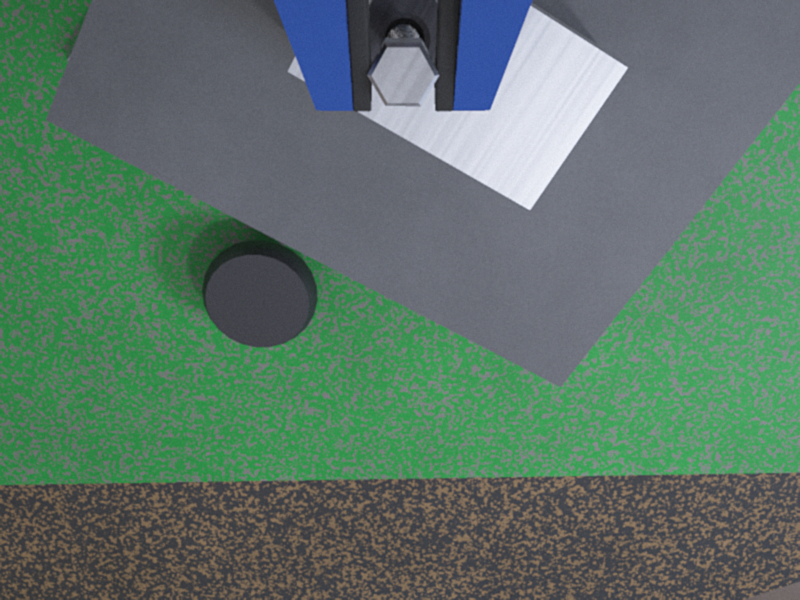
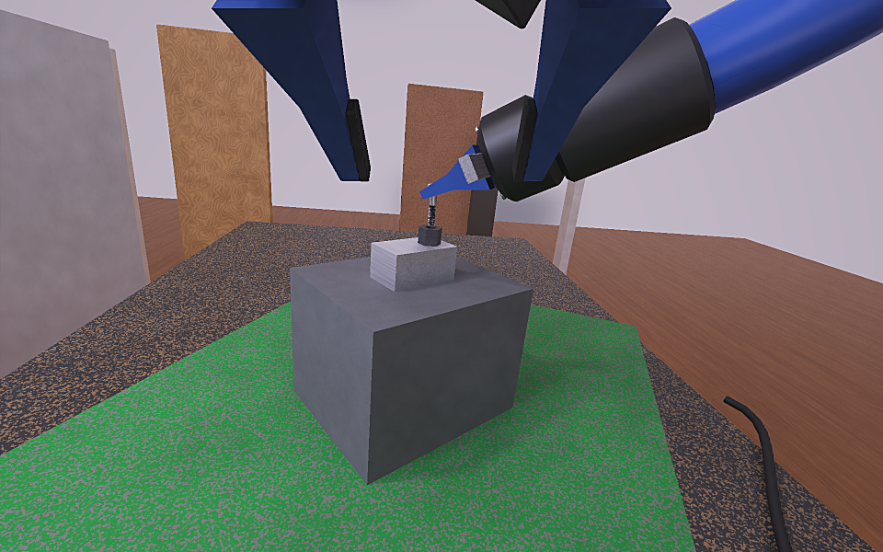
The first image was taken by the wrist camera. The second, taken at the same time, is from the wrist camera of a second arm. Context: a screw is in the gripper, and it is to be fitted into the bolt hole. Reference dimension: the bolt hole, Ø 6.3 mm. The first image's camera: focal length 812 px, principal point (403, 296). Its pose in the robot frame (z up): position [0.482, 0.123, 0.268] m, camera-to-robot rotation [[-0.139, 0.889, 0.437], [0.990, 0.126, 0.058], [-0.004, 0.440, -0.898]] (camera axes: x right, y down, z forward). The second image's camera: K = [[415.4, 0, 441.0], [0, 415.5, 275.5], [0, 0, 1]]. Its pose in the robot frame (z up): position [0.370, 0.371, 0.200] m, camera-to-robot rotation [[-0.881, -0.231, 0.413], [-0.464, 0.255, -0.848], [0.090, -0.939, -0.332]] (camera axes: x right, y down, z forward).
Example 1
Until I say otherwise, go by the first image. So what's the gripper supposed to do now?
It's lined up and straight, so slide it straight in.
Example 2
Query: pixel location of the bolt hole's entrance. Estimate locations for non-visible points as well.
(404, 39)
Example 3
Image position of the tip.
(403, 40)
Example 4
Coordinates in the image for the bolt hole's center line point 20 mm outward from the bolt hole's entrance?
(404, 63)
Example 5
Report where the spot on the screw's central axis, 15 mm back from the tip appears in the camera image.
(403, 57)
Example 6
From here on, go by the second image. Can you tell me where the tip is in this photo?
(430, 225)
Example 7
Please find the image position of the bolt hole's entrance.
(430, 227)
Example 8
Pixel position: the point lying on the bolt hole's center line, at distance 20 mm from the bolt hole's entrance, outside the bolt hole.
(433, 197)
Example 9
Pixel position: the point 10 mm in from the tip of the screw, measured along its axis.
(432, 210)
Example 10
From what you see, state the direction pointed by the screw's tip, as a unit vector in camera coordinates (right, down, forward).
[-0.09, 0.94, 0.34]
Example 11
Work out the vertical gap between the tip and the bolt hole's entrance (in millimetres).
1
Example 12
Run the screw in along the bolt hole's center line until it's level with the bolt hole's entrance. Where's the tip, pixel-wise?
(430, 227)
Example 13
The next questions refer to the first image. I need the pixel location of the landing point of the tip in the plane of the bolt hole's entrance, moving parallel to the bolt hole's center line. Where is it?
(403, 39)
